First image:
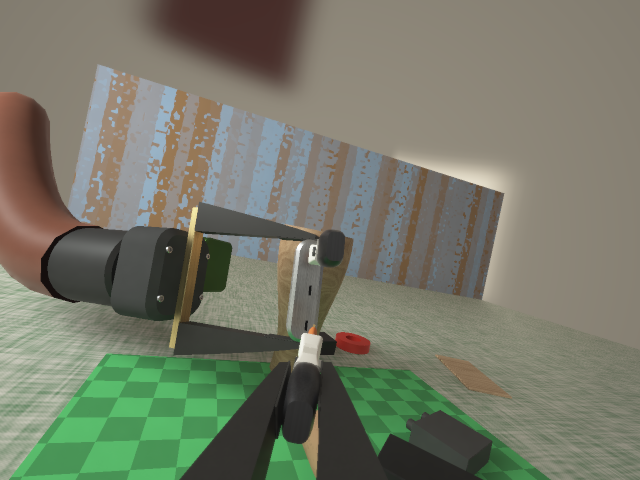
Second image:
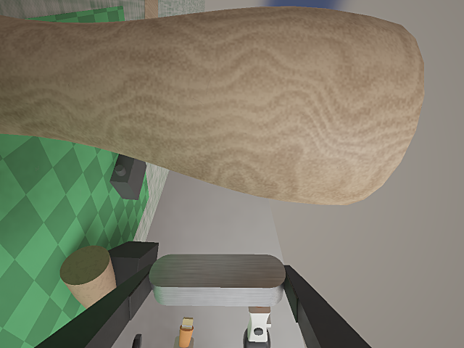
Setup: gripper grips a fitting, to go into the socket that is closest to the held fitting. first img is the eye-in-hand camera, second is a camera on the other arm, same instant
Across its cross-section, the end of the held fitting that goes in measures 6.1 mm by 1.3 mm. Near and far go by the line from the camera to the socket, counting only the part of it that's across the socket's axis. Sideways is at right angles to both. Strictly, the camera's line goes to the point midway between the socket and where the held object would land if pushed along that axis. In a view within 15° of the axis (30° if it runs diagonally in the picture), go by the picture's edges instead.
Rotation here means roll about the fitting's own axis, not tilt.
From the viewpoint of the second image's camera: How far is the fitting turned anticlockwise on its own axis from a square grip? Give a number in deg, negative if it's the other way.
11
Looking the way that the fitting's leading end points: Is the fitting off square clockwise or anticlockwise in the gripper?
clockwise
